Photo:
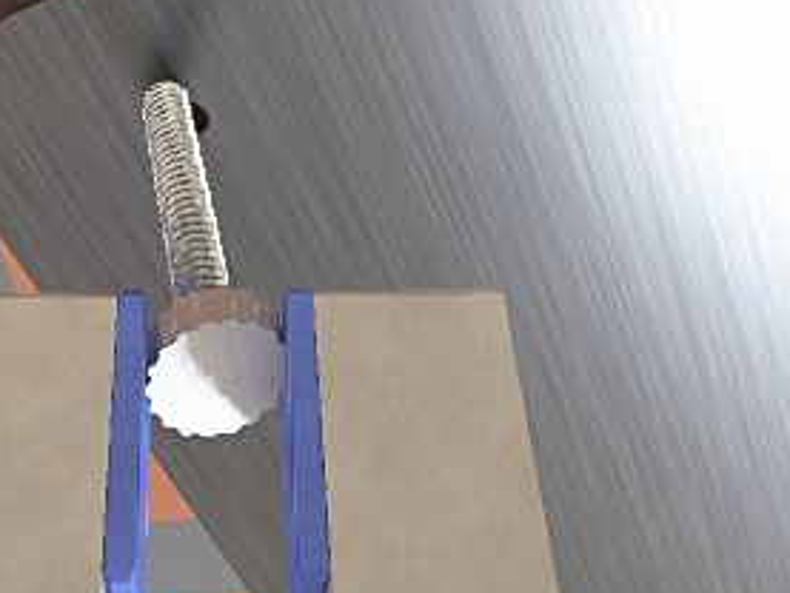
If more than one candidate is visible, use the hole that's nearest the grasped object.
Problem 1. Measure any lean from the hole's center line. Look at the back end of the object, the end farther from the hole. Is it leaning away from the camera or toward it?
Toward it

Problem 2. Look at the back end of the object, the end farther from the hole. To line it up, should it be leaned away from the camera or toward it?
Away

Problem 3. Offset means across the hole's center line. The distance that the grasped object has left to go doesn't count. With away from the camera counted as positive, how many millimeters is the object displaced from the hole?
-3.4 mm

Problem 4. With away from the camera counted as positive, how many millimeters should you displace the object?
3.4 mm

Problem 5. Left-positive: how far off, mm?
1.7 mm

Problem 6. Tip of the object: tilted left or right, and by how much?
Left by 10°

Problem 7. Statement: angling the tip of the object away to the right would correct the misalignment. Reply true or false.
true

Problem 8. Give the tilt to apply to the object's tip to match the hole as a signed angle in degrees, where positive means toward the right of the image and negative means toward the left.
+10°
